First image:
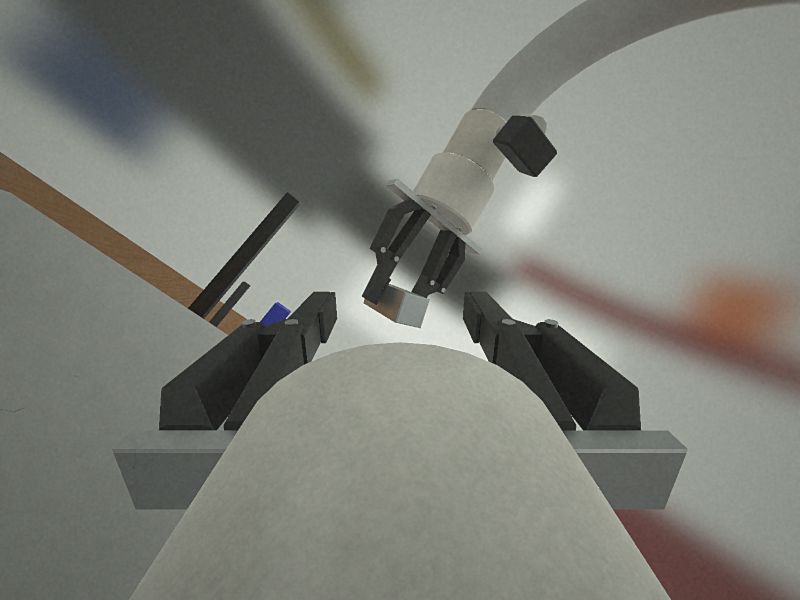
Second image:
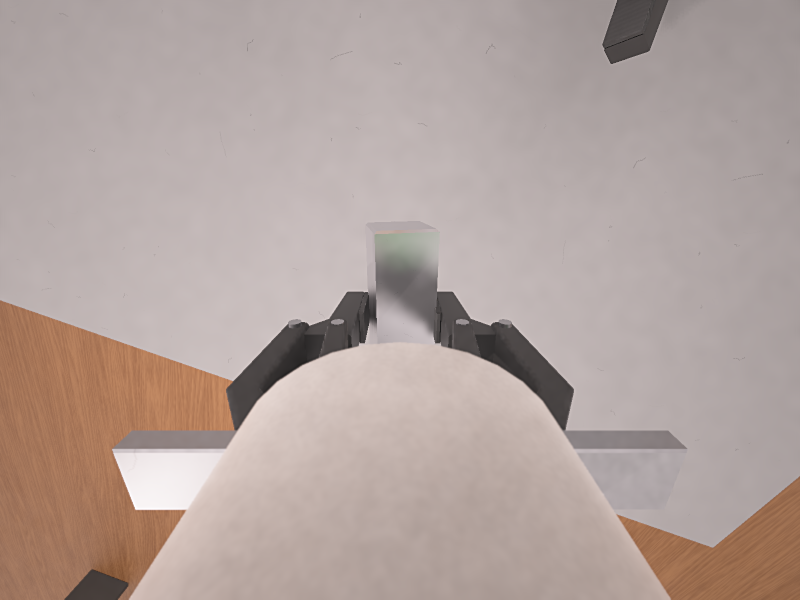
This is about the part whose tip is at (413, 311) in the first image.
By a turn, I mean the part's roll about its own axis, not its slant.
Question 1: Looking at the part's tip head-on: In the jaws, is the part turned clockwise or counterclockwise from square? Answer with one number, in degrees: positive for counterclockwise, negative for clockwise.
+13.2
